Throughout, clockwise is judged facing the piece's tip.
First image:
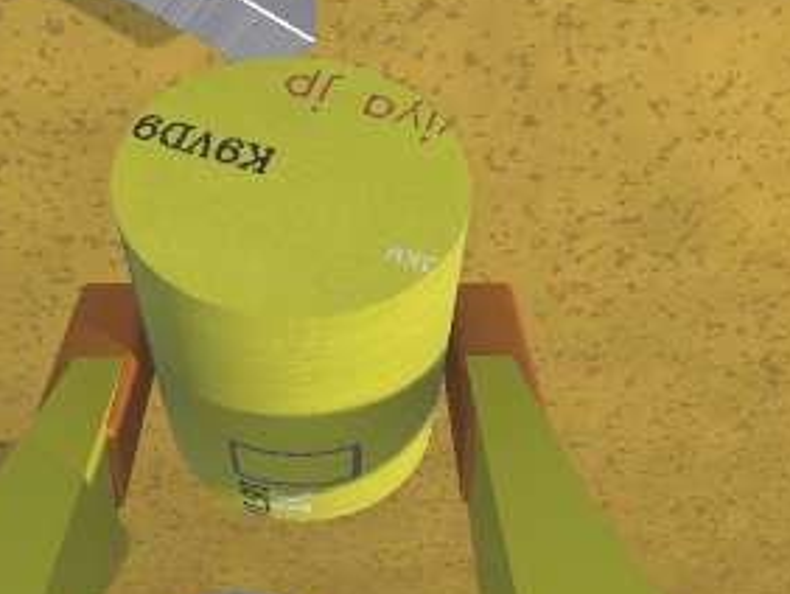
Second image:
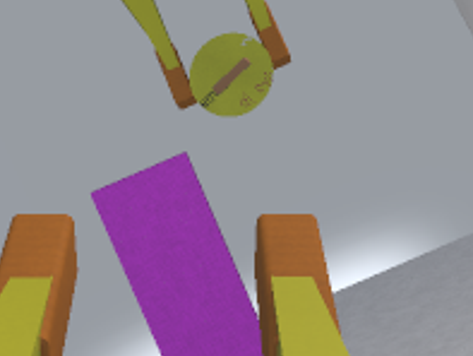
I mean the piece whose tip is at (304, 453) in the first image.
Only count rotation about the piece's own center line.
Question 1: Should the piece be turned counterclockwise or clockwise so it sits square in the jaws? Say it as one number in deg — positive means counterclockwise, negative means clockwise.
-20

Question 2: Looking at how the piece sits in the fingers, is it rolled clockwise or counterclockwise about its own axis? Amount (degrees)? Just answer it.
Counterclockwise, 20°
